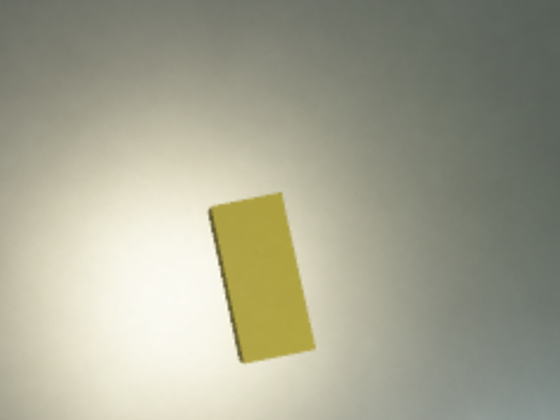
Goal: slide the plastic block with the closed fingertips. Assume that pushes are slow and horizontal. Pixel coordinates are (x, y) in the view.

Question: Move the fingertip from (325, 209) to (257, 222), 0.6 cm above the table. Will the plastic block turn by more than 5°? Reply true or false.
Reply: true

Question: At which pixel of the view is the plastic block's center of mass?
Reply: (259, 278)
